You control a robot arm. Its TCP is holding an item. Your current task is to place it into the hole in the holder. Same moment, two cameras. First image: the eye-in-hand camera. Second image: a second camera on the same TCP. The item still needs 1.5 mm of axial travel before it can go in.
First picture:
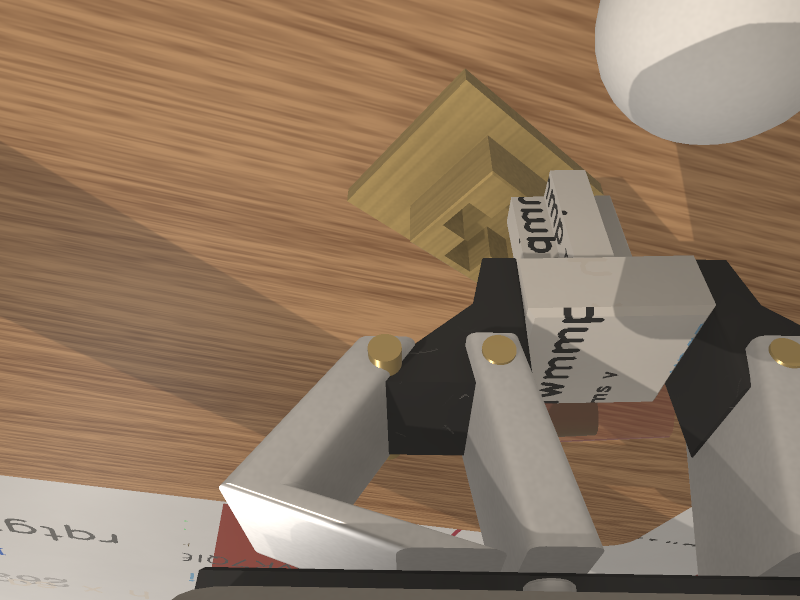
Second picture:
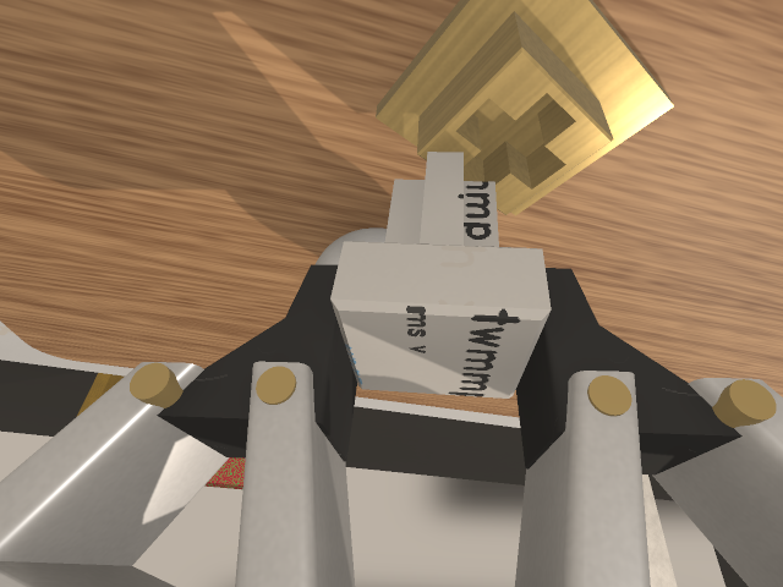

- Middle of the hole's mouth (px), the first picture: [490, 238]
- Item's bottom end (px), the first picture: [557, 208]
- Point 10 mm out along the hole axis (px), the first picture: [494, 271]
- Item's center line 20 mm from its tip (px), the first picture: [577, 284]
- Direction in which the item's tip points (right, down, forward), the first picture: [-0.02, -0.77, 0.63]
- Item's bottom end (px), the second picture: [443, 193]
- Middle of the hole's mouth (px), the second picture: [512, 148]
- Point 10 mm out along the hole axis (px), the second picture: [518, 186]
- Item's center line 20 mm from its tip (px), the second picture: [440, 272]
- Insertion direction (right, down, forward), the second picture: [0.05, -0.83, 0.56]
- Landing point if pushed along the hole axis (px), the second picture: [443, 188]
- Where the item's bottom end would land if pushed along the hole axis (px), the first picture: [556, 204]
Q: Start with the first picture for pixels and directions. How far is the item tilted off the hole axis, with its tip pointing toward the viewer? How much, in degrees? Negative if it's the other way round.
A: +2
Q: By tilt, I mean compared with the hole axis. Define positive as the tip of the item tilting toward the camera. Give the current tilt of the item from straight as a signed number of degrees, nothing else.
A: 2
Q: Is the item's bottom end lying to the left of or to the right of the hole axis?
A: Right
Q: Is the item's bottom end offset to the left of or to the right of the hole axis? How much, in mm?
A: Right, 14.3 mm
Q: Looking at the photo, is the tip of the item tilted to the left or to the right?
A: To the left.
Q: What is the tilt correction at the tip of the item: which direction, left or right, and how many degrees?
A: Right, 2°
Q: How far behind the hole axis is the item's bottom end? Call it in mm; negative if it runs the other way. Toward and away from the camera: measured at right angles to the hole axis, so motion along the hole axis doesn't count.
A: -5.9
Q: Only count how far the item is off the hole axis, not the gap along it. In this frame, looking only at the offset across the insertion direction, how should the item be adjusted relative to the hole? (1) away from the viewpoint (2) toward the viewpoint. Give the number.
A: 1
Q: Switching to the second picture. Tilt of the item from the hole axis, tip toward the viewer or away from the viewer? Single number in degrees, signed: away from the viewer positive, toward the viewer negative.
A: +2
